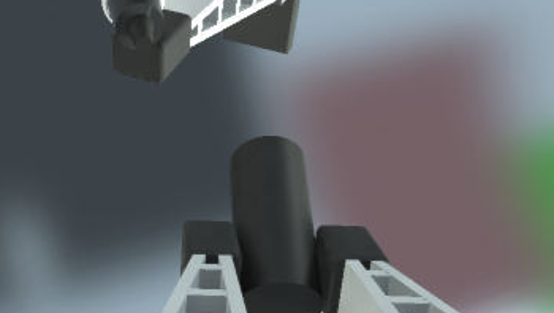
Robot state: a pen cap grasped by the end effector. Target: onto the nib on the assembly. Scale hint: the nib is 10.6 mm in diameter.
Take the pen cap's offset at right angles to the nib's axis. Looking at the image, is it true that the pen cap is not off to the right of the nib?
No
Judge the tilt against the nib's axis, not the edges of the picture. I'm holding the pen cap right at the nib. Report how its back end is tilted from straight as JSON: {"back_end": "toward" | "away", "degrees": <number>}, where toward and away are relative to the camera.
{"back_end": "away", "degrees": 4}
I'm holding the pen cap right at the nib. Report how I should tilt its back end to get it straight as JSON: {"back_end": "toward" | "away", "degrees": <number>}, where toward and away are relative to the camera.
{"back_end": "toward", "degrees": 4}
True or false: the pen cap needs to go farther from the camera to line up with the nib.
False
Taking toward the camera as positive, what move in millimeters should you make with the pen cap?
26.5 mm
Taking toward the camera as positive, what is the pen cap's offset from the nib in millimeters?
-26.5 mm
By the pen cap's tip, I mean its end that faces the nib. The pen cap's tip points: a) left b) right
b
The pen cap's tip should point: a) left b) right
a
